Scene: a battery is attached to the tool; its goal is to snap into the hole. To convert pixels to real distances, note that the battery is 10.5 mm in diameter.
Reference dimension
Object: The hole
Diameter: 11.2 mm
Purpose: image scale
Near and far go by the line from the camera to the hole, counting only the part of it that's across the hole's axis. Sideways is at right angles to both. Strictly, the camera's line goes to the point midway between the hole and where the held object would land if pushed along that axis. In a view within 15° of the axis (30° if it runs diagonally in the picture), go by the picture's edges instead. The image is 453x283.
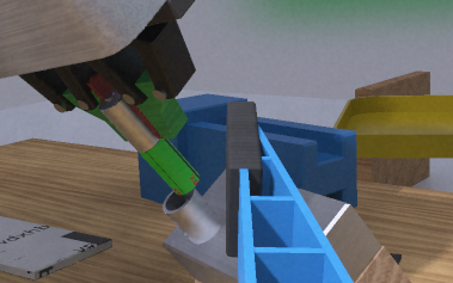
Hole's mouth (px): (178, 198)
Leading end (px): (187, 184)
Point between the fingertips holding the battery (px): (156, 130)
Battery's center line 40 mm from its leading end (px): (118, 107)
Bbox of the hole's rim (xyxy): [165, 186, 191, 210]
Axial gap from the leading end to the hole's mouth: 2.3 mm
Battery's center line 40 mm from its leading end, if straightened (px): (118, 105)
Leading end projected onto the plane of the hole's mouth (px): (191, 188)
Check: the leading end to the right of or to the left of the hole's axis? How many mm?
Right, 6.0 mm
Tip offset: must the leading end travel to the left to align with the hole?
Yes
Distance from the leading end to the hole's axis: 6.1 mm
